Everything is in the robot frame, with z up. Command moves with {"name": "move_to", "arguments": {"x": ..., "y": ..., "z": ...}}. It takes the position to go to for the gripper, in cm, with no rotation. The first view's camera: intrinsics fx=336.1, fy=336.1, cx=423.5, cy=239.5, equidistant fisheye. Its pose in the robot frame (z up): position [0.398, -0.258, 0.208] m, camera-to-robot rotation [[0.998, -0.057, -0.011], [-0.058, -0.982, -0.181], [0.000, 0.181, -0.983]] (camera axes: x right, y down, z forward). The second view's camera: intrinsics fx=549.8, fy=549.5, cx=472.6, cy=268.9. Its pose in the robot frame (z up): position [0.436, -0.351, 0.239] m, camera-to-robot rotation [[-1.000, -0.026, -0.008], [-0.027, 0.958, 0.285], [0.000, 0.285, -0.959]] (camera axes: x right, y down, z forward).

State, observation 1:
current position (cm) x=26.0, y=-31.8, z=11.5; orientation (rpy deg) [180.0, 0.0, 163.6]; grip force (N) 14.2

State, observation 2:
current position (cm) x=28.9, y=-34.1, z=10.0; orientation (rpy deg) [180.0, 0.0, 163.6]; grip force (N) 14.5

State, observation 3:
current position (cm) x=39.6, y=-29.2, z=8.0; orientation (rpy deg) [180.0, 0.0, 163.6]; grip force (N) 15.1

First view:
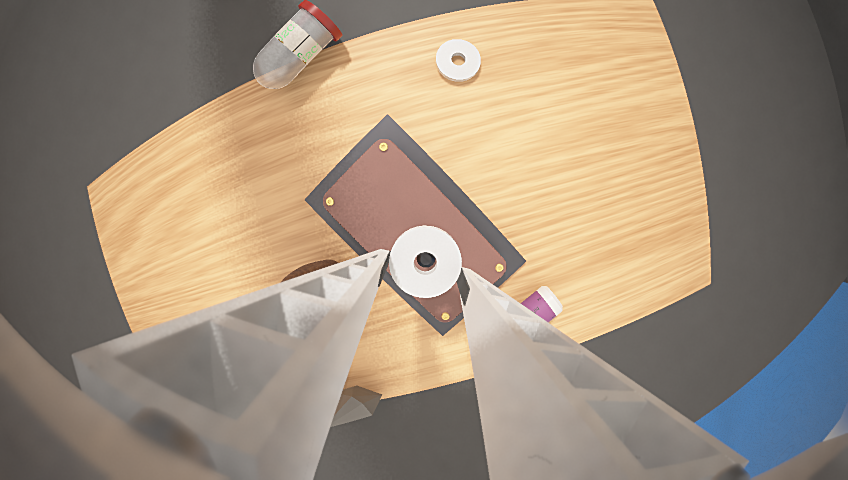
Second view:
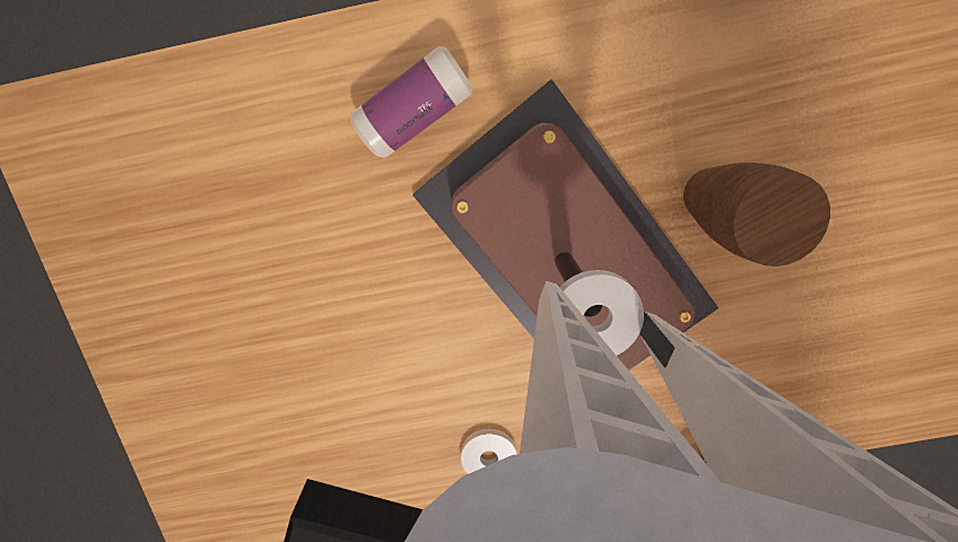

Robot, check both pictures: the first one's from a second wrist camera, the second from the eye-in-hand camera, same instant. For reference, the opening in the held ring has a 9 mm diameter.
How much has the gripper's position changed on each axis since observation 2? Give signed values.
x=10.7, y=4.9, z=-2.0
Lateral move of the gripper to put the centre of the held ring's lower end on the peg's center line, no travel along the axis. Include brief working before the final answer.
Now at x=39.6, y=-29.2, z=8.0
Move by x=0.0, y=-0.1, z=0.0
x: 39.6 + 0.0 = 39.6
y: -29.2 - 0.1 = -29.3
z: 8.0 + 0.0 = 8.0
Answer: {"name": "move_to", "arguments": {"x": 39.6, "y": -29.3, "z": 8.0}}
